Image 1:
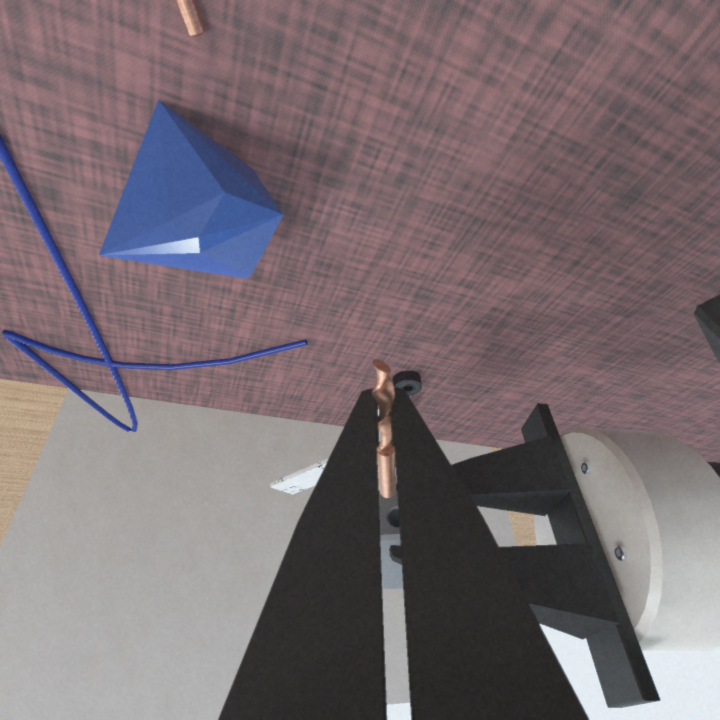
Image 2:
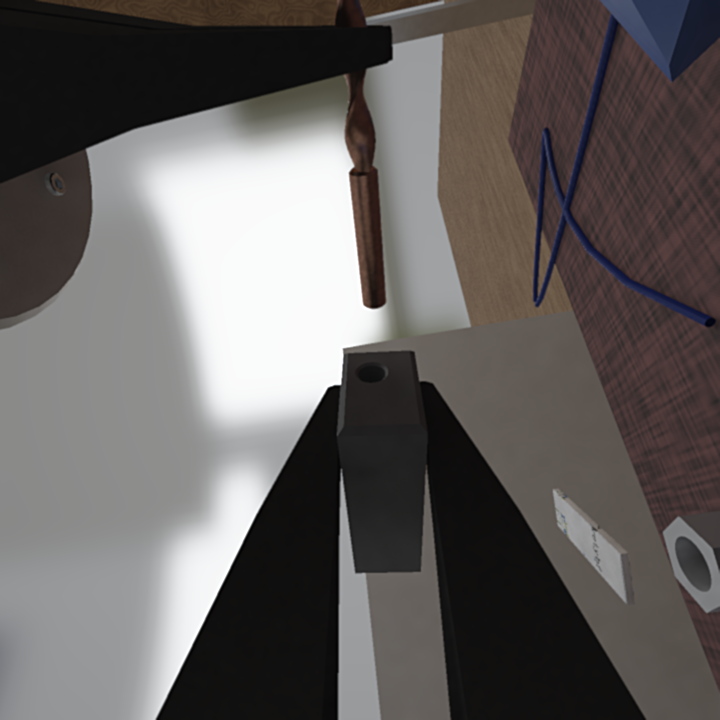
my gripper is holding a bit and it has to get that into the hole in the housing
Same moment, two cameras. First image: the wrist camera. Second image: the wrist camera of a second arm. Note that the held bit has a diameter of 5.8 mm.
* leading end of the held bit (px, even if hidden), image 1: (387, 490)
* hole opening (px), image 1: (397, 517)
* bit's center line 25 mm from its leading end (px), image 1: (386, 456)
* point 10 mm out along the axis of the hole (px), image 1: (395, 505)
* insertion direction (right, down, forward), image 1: [0.12, 0.68, 0.72]
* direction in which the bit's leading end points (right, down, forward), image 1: [0.07, 0.66, 0.75]
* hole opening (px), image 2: (371, 372)
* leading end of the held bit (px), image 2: (374, 304)
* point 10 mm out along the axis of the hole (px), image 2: (369, 340)
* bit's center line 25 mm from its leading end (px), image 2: (365, 199)
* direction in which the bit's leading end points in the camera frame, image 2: [0.10, 0.77, 0.63]
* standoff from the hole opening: 19.1 mm
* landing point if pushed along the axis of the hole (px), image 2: (377, 366)
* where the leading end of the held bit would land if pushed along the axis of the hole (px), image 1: (391, 513)

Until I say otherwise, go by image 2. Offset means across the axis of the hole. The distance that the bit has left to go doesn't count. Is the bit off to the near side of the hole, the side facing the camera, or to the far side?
far

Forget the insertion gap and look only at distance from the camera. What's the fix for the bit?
Move it toward the camera.

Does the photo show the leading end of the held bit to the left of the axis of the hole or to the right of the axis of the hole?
right

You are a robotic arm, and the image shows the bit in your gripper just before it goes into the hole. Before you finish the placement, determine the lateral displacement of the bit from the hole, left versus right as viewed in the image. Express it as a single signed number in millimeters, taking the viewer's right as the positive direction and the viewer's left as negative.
+1.6 mm

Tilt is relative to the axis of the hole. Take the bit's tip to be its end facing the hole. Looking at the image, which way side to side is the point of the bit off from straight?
Right

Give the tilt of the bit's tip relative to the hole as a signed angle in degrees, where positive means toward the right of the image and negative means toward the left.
+2°

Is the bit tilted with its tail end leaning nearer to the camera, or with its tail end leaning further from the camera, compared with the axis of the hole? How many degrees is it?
3° nearer

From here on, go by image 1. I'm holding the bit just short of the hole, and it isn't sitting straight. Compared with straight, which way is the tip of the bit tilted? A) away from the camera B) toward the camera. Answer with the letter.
A
